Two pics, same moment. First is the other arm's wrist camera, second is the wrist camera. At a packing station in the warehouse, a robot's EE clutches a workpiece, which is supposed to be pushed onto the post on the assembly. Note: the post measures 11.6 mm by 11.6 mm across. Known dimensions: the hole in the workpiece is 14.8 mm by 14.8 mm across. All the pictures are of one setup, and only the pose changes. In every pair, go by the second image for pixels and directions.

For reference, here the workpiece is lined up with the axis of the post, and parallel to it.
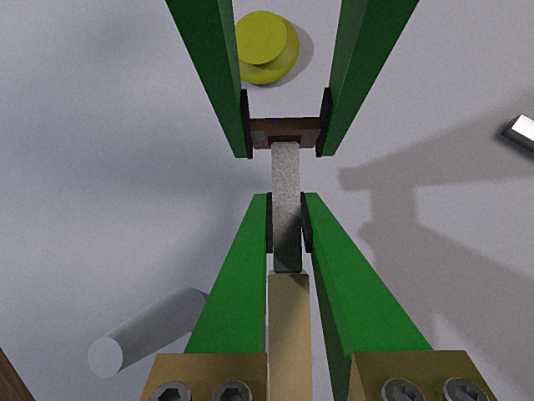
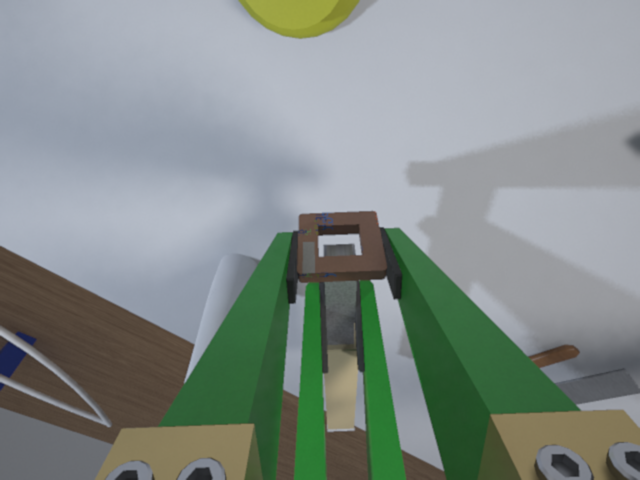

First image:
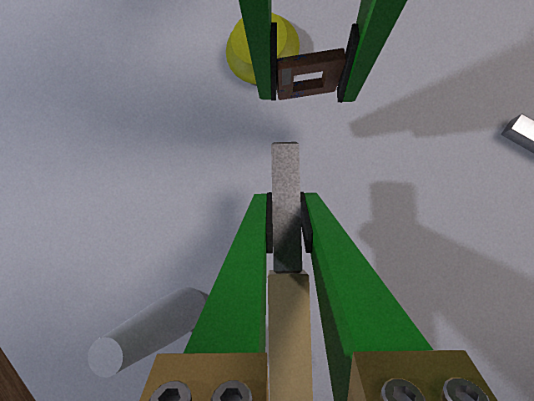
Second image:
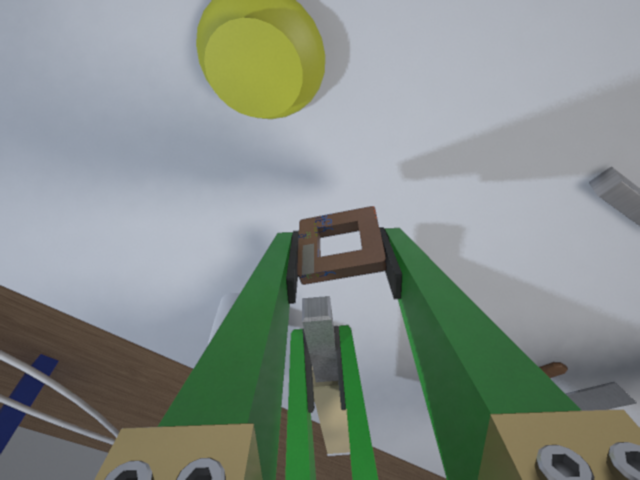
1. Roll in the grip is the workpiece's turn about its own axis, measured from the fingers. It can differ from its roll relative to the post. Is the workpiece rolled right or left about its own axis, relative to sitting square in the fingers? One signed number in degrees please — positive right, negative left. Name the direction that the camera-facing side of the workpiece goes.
0
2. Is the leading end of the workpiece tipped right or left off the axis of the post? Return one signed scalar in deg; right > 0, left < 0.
7
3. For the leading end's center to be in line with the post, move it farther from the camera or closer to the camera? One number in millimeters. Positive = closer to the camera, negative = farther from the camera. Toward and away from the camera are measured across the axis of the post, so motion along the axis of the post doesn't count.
1.7
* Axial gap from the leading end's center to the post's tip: 29.7 mm

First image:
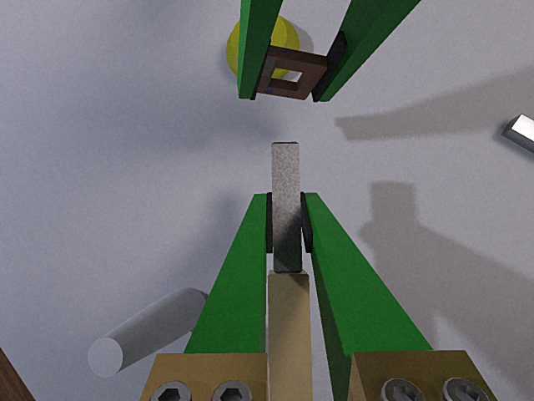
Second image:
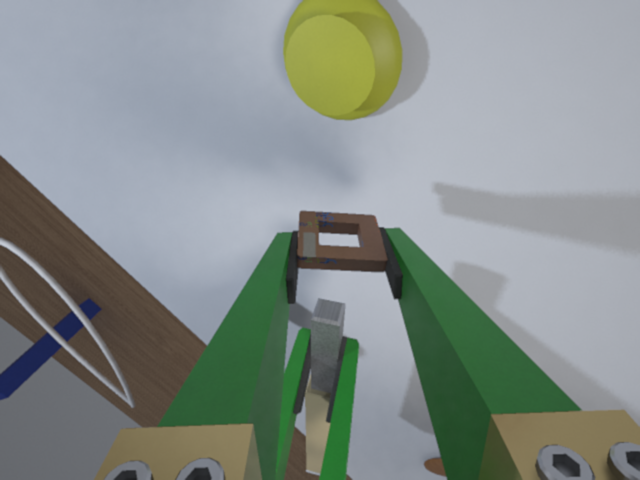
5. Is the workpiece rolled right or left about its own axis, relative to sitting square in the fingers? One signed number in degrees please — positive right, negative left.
1
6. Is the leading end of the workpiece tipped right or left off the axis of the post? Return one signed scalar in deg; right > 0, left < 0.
-4
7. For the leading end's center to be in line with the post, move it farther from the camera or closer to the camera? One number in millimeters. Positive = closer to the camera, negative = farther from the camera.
3.2
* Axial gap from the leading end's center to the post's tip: 31.3 mm

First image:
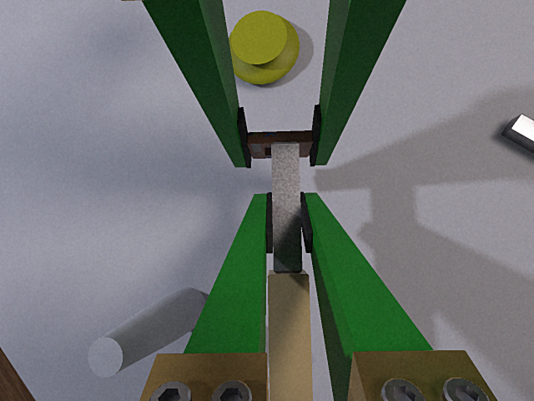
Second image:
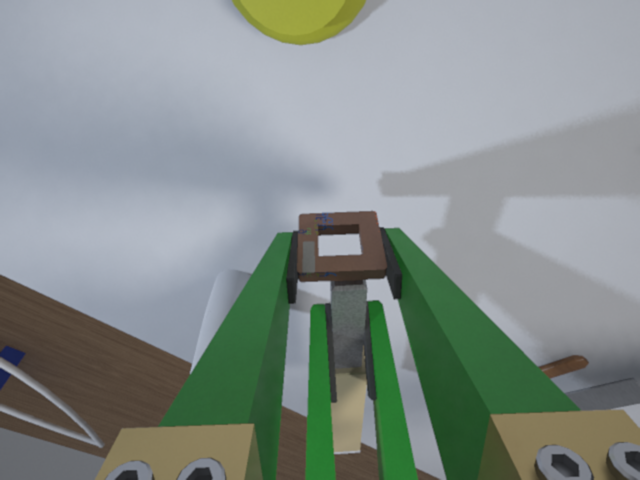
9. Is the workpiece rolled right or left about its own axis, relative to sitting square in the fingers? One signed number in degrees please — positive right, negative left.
0
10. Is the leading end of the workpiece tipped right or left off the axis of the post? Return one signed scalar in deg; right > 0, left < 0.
0
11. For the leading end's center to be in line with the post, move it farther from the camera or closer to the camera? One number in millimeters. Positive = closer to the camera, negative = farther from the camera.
11.2
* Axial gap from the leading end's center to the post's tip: 0.2 mm
